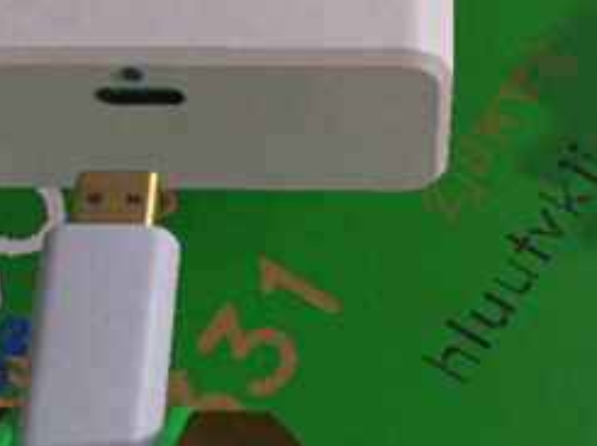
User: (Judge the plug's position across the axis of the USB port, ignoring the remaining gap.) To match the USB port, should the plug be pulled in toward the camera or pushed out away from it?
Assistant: Pushed out
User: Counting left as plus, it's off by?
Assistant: 1.3 mm
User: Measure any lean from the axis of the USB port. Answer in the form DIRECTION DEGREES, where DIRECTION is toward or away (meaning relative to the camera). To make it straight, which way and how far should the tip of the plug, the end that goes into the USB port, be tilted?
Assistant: toward 4
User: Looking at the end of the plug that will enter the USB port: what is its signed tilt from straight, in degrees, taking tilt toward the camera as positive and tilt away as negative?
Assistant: -4°
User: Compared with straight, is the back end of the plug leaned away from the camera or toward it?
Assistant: Toward the camera
